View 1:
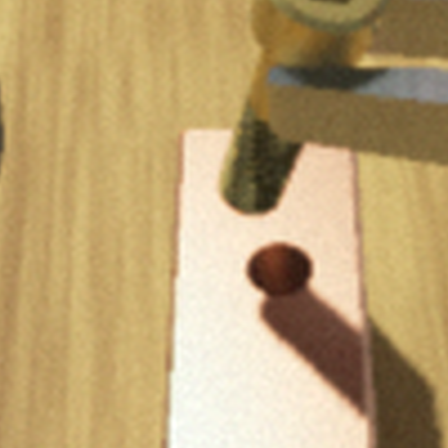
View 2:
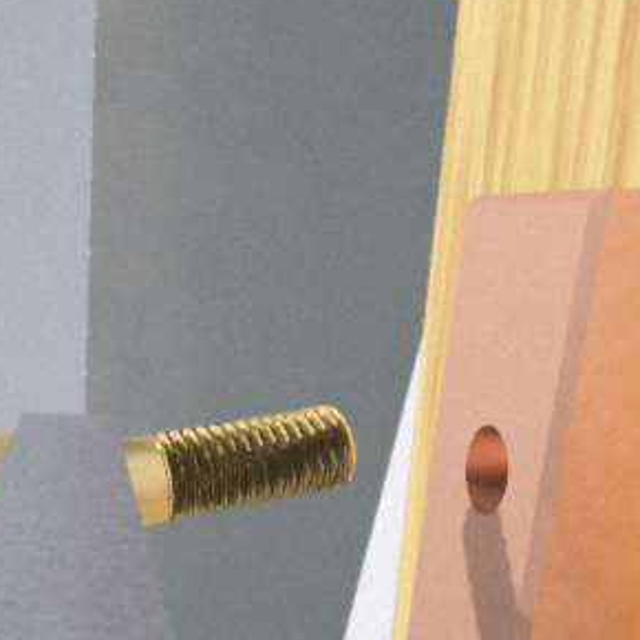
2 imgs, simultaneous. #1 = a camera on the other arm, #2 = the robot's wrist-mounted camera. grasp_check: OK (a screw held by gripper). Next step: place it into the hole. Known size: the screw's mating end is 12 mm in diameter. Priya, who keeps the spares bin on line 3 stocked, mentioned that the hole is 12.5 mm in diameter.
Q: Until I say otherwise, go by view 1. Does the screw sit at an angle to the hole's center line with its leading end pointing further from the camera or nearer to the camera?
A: further
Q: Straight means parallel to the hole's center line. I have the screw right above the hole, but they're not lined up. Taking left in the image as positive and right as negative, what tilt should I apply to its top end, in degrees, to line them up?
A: 14°
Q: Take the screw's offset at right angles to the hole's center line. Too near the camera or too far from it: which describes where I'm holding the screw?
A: Too far from it.
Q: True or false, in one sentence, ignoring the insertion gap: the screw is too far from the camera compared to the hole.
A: True, it is too far from the camera.
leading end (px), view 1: [249, 189]
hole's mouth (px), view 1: [279, 269]
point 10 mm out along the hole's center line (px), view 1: [277, 233]
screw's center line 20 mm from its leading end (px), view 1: [274, 121]
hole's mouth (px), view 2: [485, 470]
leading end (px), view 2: [334, 446]
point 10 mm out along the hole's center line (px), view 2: [413, 468]
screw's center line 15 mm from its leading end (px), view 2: [235, 464]
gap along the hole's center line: 19.7 mm
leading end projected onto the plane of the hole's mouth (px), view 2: [473, 450]
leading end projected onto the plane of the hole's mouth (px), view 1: [254, 262]
